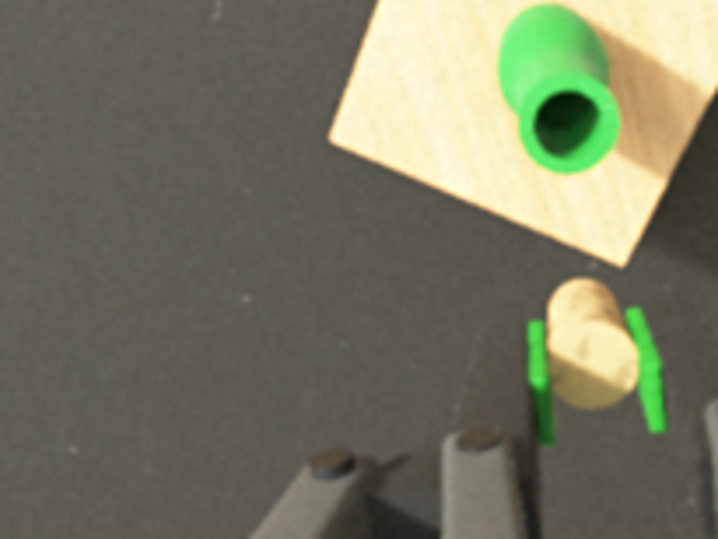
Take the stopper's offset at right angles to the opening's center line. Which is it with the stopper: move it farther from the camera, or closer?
Move it closer to the camera, 26.1 mm.
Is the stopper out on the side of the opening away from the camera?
Yes
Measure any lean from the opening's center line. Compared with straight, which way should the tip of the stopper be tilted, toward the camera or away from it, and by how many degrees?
Toward the camera, 6°
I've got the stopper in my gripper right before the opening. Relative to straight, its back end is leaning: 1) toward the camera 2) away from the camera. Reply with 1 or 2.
1
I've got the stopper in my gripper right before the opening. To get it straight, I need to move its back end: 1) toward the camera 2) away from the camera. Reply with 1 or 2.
2
